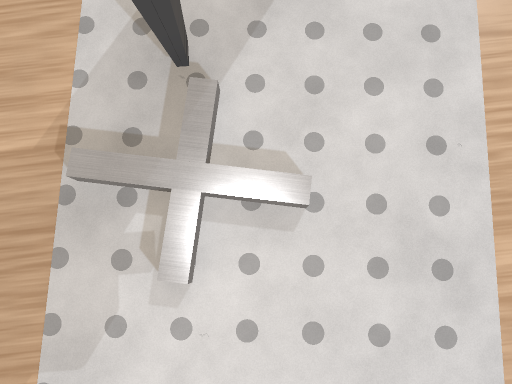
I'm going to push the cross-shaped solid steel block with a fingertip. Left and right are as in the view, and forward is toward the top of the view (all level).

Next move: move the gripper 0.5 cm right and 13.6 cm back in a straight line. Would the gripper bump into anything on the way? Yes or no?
Yes
